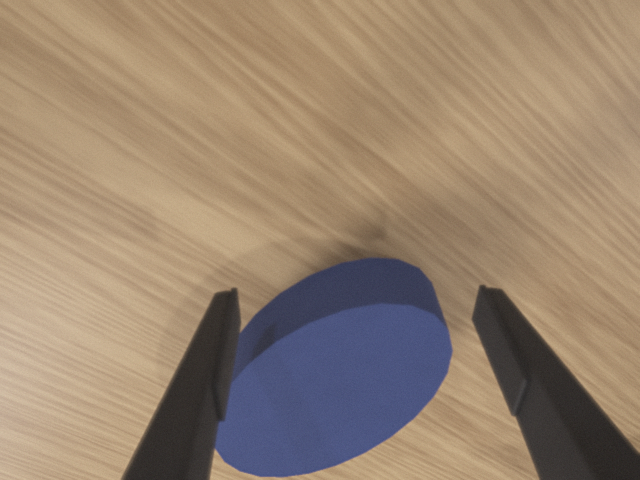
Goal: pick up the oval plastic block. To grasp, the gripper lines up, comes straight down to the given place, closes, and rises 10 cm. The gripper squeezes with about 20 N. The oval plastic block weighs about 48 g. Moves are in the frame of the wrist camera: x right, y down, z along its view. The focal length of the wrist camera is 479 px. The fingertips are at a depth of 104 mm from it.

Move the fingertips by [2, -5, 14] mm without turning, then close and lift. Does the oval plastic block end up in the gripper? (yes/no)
no

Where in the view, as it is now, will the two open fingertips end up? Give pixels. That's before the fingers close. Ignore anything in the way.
[256, 276] and [464, 274]
